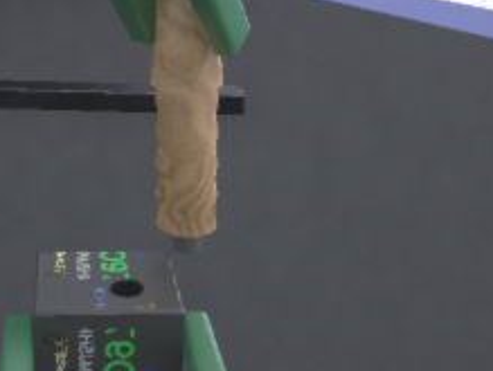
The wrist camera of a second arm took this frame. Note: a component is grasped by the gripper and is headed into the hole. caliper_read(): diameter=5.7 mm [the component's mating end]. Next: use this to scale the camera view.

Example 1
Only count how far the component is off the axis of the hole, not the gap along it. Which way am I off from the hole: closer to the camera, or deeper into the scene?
Deeper into the scene.

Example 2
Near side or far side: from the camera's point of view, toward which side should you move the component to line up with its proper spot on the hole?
Near side

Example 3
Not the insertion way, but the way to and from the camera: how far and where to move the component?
15.1 mm closer to the camera

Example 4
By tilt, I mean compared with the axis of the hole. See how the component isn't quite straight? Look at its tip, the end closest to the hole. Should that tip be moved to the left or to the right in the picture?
Left

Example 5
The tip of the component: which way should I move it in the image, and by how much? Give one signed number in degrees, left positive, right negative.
2°

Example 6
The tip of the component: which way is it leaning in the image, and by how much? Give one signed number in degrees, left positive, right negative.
-2°

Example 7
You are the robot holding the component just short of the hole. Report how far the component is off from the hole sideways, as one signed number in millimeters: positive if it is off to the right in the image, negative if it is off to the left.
+10.8 mm

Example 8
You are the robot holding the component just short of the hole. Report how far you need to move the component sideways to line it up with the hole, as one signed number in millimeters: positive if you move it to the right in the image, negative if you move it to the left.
-10.8 mm
